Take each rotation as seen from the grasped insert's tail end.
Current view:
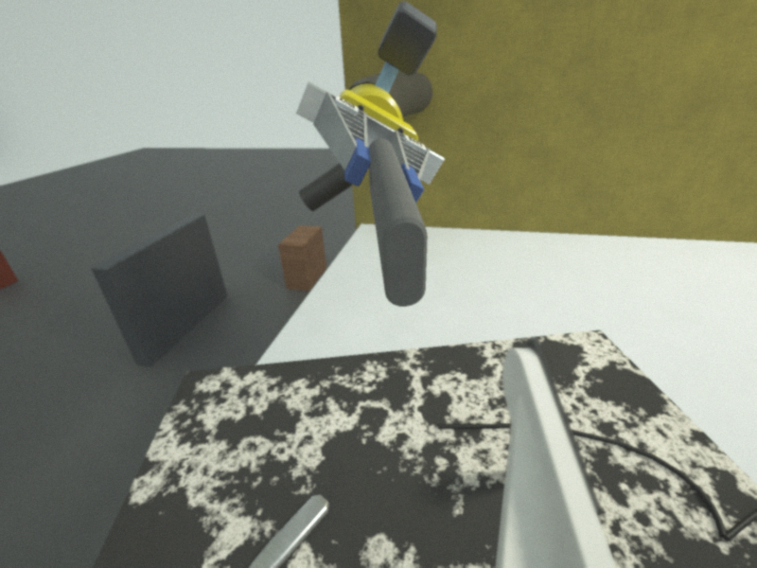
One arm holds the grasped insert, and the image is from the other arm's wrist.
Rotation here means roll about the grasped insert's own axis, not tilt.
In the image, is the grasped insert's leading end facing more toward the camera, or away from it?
toward

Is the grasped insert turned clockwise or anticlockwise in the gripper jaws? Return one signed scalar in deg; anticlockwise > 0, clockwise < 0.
-30
